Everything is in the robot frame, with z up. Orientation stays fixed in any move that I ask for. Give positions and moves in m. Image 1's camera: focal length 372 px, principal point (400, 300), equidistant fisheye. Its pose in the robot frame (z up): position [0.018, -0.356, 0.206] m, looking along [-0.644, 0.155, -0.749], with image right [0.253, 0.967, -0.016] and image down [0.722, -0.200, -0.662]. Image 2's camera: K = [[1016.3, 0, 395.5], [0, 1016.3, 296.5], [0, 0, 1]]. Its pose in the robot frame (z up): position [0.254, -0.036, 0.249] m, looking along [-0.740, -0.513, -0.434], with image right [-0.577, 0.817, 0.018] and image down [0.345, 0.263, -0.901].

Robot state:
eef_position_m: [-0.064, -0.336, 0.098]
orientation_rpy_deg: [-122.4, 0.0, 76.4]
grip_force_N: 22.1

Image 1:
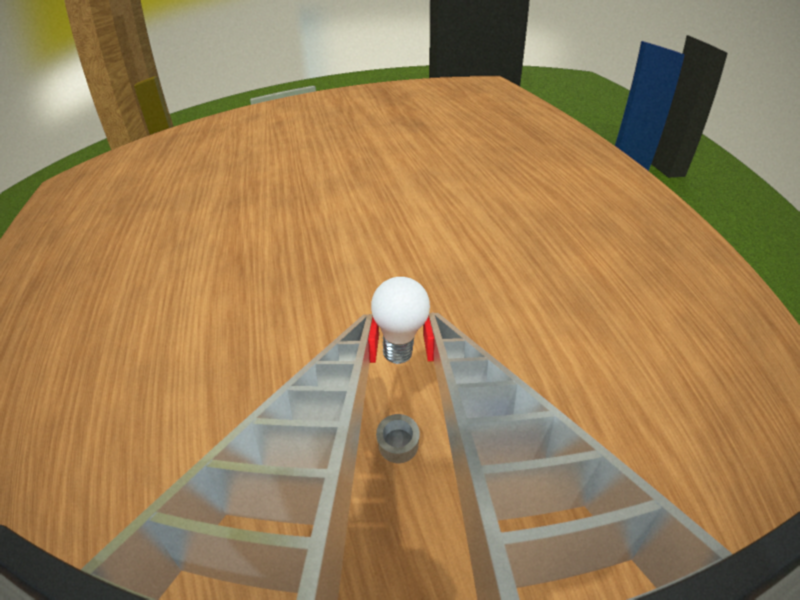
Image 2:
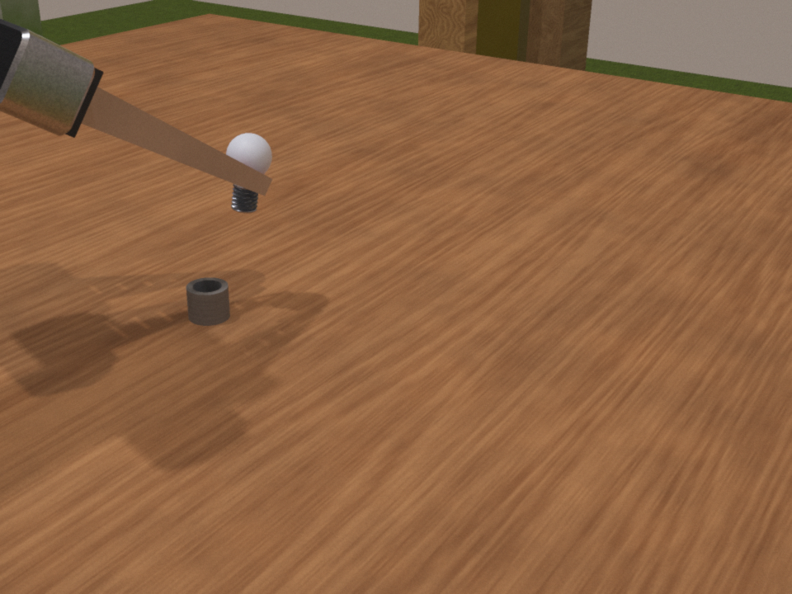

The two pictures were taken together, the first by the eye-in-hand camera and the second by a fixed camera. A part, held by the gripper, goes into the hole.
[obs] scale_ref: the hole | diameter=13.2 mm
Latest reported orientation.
[-122.4, 0.0, 76.4]

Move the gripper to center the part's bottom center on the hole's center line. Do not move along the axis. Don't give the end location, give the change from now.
[0.020, -0.006, 0.000]

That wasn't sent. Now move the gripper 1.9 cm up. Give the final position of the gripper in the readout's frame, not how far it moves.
[-0.064, -0.336, 0.117]
